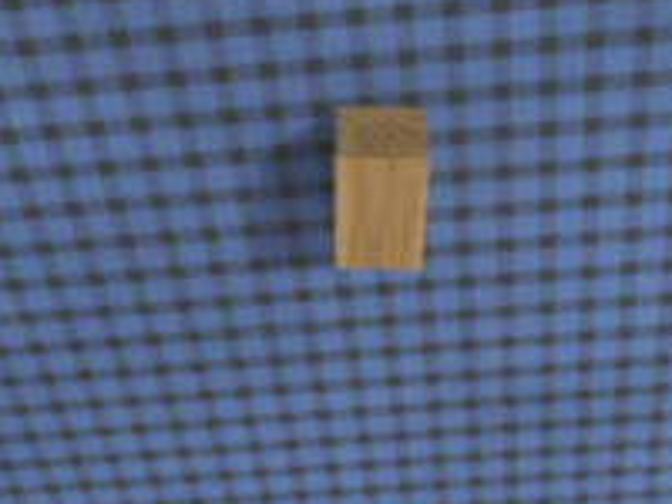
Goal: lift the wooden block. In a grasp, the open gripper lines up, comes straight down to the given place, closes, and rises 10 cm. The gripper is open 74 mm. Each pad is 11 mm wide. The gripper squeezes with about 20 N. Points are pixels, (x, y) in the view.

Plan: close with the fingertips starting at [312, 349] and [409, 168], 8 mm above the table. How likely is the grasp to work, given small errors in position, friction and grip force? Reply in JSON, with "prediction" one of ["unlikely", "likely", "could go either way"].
{"prediction": "unlikely"}
